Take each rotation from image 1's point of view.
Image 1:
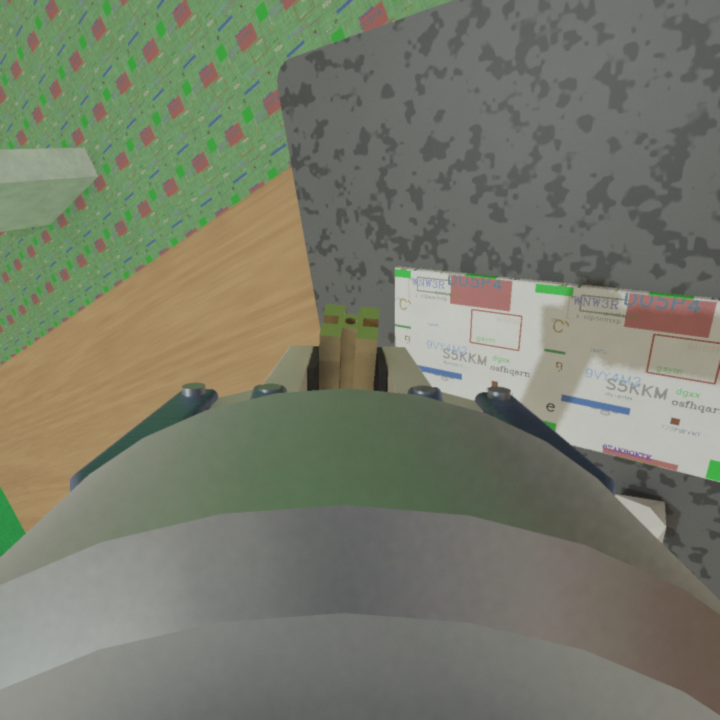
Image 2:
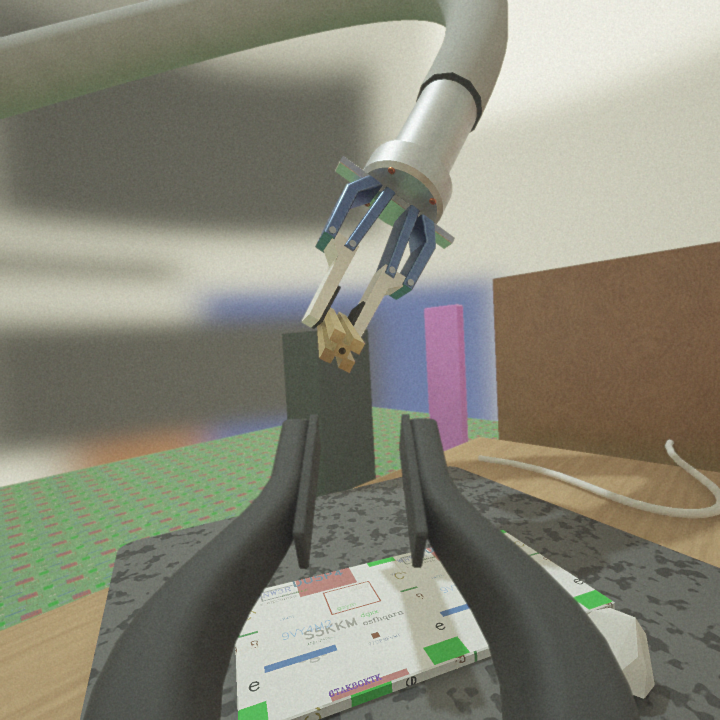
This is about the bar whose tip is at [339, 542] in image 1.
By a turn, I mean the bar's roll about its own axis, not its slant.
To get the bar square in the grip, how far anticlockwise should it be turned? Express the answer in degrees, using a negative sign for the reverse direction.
+4
